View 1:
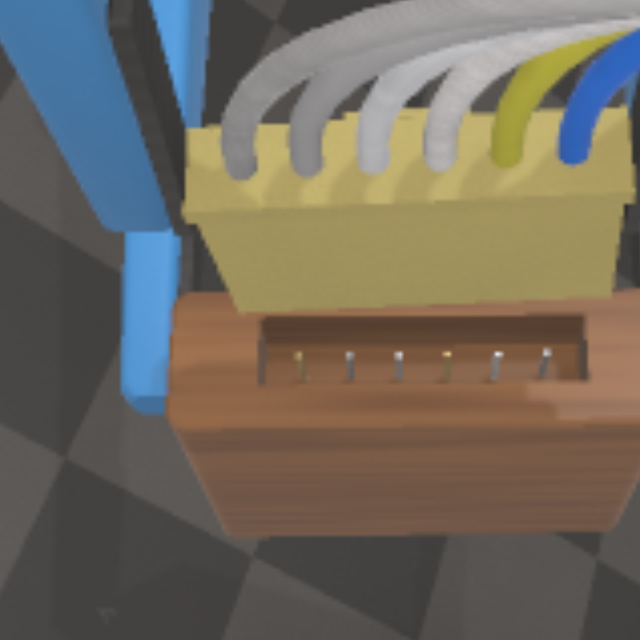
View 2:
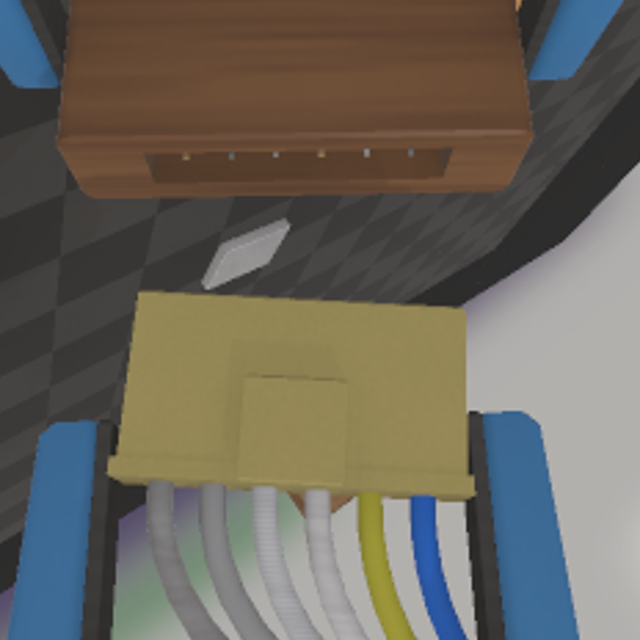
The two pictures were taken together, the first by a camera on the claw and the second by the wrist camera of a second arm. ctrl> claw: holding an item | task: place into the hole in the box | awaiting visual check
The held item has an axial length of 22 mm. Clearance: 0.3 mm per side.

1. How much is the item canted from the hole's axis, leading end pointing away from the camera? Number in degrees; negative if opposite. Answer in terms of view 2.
0.0
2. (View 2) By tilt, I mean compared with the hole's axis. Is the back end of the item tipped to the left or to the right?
left
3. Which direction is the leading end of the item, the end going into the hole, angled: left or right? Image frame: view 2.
right
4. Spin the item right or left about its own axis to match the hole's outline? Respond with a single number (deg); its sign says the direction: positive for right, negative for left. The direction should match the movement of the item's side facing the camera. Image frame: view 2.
0.1
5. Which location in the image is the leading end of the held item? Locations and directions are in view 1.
(424, 270)
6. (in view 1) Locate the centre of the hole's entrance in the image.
(423, 349)
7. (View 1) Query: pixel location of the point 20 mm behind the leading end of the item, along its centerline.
(408, 168)
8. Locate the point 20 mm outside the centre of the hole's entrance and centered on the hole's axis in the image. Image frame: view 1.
(424, 271)
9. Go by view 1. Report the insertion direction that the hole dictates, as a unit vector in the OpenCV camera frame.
[-0.03, 0.36, 0.93]
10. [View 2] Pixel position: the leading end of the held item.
(301, 308)
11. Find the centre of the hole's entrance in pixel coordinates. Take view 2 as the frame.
(299, 166)
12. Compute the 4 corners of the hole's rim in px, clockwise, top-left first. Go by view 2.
(143, 153), (453, 148), (443, 178), (154, 183)
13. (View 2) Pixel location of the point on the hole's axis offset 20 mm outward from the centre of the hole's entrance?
(302, 311)
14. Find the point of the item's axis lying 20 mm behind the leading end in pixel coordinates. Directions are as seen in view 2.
(291, 475)
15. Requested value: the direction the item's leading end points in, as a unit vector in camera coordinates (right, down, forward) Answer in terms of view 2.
[0.05, -0.92, 0.38]
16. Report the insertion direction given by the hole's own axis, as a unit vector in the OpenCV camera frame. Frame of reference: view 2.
[-0.02, -0.93, 0.38]
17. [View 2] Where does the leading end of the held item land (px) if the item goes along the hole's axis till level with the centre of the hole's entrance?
(298, 165)
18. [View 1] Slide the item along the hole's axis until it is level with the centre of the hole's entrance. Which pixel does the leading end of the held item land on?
(423, 347)
